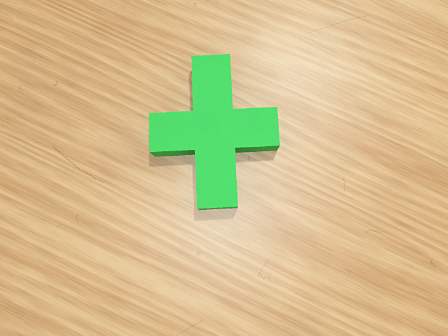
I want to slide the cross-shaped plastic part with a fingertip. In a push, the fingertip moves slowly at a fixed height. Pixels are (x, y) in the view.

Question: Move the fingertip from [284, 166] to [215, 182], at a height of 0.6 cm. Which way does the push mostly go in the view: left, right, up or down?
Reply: left

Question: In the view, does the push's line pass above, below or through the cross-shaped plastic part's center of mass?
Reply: Below it

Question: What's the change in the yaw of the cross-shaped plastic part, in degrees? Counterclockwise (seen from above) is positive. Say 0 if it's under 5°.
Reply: -23
